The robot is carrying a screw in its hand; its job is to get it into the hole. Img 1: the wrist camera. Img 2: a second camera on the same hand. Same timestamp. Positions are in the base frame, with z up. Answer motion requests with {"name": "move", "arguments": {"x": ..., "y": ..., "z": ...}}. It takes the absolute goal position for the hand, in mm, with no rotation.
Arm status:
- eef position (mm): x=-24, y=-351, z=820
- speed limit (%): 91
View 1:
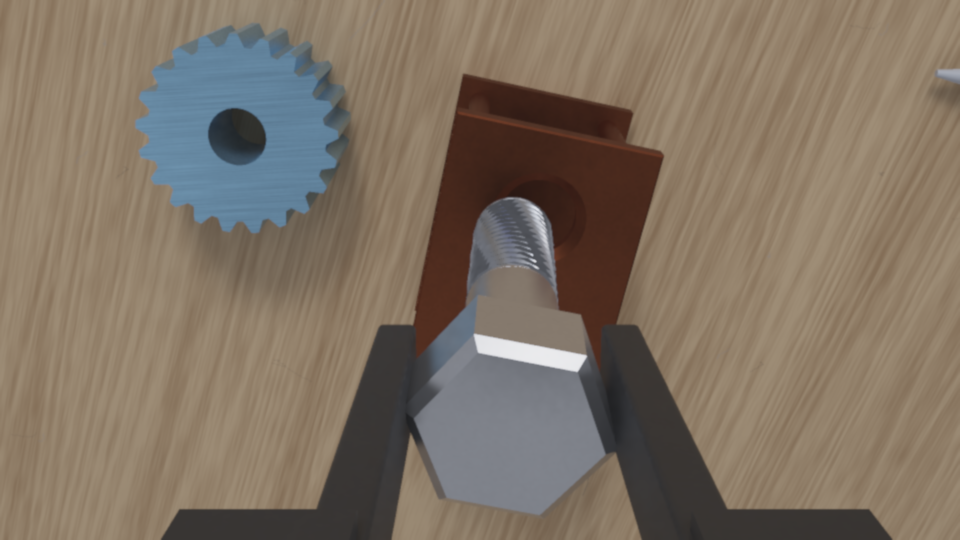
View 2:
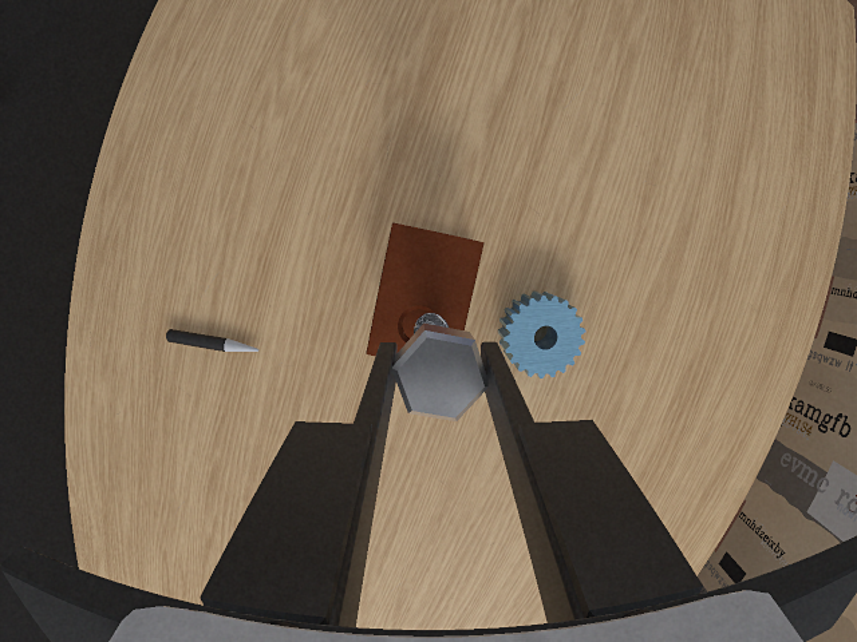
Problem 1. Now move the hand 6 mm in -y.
{"name": "move", "arguments": {"x": -24, "y": -357, "z": 820}}
